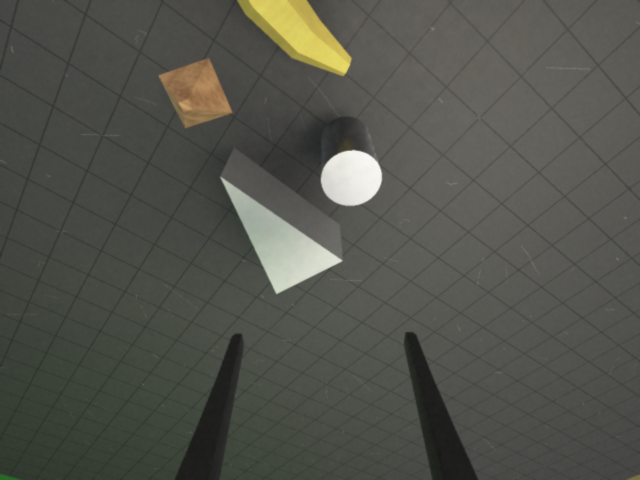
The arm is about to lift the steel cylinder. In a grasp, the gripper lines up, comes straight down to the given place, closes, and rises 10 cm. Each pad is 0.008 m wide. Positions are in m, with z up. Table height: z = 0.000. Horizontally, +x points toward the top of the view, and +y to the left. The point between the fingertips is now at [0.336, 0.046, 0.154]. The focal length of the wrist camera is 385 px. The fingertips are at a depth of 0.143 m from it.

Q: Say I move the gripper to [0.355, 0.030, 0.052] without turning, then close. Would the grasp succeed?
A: Yes

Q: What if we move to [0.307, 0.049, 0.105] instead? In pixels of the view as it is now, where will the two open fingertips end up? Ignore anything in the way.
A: [260, 303] and [376, 302]

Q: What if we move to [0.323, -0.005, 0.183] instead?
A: [388, 434] and [570, 432]
